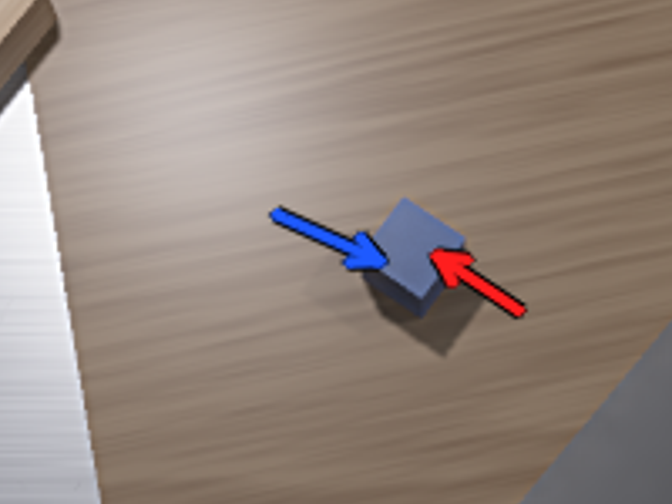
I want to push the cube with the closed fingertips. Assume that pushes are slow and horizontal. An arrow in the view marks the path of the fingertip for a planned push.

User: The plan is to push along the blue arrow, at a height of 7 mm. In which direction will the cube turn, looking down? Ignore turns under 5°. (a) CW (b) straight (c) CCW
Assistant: c
